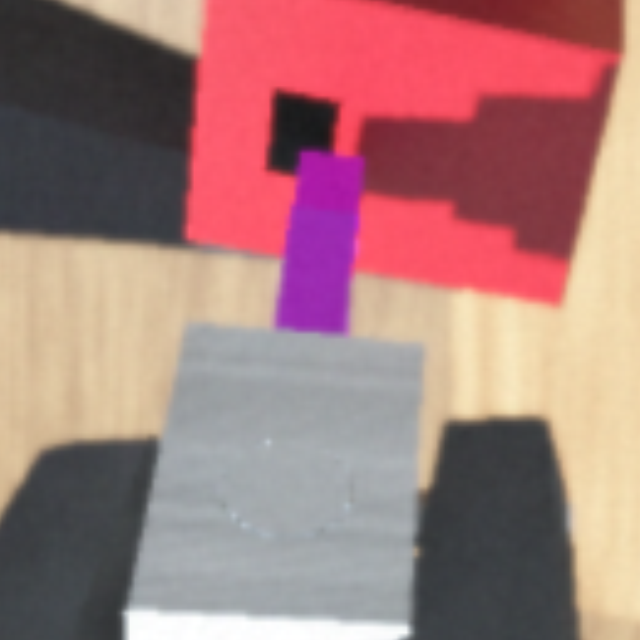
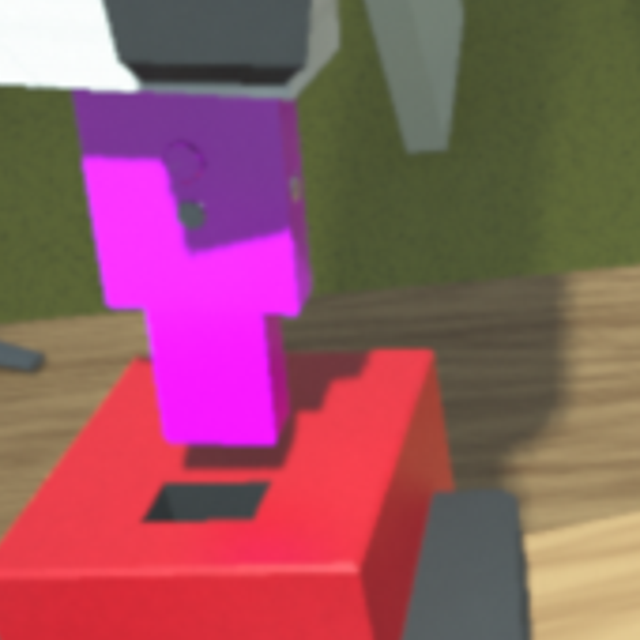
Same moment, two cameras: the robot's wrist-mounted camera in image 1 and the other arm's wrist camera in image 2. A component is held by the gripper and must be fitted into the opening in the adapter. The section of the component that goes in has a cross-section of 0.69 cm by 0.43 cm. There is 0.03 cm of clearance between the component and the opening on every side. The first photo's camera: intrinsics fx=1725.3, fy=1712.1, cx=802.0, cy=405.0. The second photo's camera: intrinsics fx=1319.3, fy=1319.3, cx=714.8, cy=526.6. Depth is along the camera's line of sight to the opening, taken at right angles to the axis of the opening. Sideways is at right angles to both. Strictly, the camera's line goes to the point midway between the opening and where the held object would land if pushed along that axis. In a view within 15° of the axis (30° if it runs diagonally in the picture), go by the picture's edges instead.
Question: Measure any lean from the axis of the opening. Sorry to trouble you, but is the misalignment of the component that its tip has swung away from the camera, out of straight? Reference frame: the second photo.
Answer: No
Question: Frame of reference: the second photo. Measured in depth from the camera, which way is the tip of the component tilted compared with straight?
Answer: Toward the camera
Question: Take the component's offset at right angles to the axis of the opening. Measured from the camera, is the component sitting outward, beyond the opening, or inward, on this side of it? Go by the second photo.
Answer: Outward
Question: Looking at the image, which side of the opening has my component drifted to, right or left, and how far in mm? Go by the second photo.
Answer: Right, 2 mm
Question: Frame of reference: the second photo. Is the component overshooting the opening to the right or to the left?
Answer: right
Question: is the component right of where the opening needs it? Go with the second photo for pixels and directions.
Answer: yes
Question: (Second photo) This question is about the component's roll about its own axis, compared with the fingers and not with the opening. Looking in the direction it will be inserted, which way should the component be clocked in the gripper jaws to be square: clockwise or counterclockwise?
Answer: Counterclockwise
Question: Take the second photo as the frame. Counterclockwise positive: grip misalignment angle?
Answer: -17.1°
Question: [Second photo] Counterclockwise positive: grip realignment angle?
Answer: +17.1°
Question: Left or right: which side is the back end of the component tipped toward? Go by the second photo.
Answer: Right
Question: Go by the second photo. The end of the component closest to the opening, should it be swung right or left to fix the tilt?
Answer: It should be swung right.
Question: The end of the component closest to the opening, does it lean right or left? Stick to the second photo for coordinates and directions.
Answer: It leans left.
